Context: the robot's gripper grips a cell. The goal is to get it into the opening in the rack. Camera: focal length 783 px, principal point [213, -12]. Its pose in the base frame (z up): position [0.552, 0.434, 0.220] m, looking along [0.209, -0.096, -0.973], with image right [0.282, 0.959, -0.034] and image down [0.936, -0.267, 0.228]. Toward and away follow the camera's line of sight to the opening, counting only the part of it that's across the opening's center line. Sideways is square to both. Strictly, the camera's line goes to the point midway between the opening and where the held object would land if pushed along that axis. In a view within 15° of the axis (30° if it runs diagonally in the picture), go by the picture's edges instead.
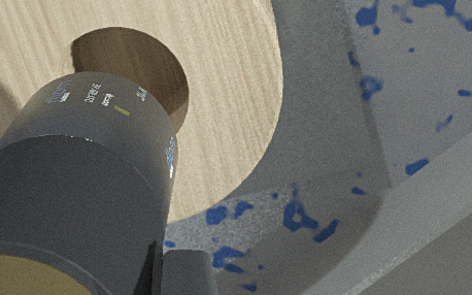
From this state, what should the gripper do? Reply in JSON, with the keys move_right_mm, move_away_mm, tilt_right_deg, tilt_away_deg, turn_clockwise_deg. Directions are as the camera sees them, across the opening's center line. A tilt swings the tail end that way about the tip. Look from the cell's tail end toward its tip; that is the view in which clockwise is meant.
{"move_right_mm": 0.0, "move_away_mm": 0.1, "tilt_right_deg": 0, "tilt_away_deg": 0, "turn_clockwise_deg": 0}
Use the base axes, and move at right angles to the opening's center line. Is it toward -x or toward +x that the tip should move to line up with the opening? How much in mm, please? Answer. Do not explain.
0 mm
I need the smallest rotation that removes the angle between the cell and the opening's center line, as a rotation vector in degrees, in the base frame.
[0, 0, 0]
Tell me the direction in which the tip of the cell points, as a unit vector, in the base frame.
[0.00, 0.00, -1.00]
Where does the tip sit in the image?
[95, 150]
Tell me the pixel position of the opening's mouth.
[118, 95]
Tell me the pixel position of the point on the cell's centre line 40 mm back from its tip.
[46, 265]
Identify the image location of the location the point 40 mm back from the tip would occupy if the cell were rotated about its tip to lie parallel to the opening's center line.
[46, 265]
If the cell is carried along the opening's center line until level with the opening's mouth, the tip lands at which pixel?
[118, 94]
